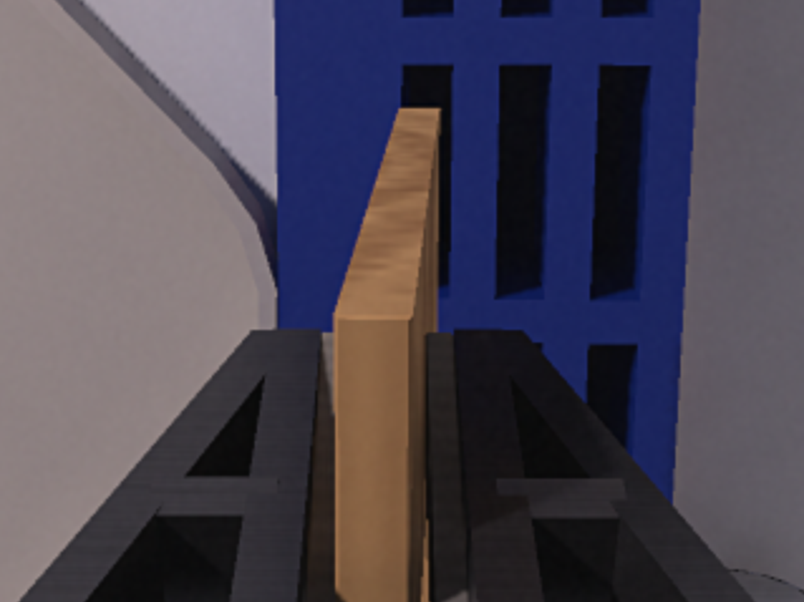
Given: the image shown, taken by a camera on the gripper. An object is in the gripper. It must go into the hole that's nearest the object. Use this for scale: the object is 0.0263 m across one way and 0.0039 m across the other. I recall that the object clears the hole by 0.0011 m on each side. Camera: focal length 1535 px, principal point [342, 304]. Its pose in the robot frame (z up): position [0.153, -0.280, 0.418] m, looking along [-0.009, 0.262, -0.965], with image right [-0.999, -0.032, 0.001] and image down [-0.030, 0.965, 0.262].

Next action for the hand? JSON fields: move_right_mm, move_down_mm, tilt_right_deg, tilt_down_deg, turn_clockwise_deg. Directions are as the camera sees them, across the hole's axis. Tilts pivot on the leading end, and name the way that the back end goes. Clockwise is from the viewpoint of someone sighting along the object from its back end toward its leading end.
{"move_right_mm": 0.0, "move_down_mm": 0.4, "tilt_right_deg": 0, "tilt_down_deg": 0, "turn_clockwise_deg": 0}
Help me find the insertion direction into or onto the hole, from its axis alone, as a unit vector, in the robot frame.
[-0.08, 0.00, -1.00]
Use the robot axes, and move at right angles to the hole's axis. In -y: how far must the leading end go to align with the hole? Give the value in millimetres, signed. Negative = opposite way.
-0.4
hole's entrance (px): [426, 183]
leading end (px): [418, 239]
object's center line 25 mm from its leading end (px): [409, 304]
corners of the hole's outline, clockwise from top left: [401, 64], [453, 64], [449, 298], [400, 297]
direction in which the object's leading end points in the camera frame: [0.08, -0.26, 0.96]
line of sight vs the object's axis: 13°
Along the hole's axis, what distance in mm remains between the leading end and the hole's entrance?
Can't tell exactly from nearly end-on: about 17 to 36 mm. A side view would help.
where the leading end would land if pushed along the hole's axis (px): [426, 180]
